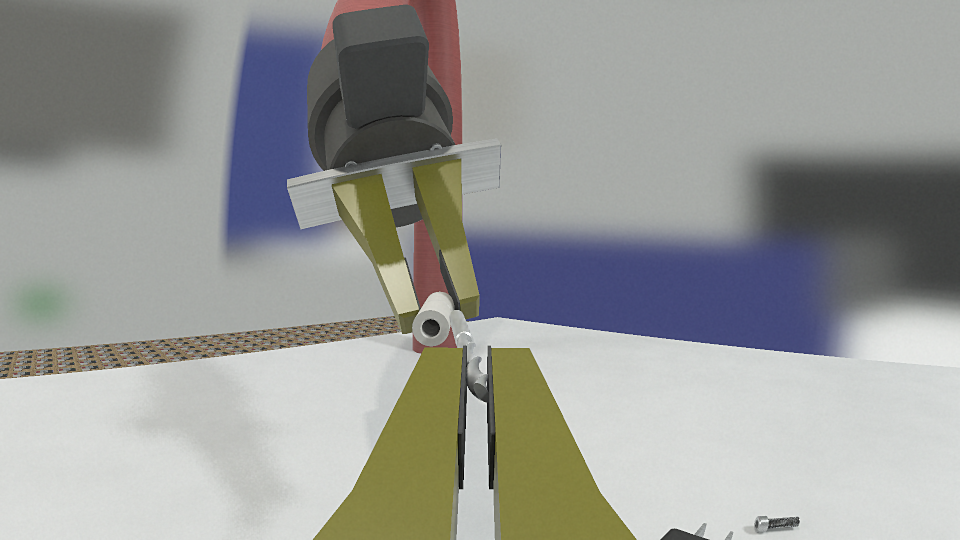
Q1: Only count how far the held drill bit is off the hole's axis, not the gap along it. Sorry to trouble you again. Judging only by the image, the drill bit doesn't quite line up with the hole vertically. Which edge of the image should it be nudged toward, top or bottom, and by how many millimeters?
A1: Bottom, 3.4 mm
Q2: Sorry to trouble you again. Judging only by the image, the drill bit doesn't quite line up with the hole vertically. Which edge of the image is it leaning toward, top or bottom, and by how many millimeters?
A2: Top, 3.4 mm
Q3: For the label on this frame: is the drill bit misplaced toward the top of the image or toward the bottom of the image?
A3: Top
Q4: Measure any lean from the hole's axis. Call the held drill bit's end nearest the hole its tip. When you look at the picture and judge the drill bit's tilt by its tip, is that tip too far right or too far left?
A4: The tip is too far left.
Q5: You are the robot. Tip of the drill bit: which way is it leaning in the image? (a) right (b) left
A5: b
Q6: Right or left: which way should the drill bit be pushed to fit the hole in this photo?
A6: It should be pushed to the left.
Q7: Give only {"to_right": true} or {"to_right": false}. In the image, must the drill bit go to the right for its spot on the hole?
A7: {"to_right": false}
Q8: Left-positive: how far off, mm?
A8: -6.6 mm
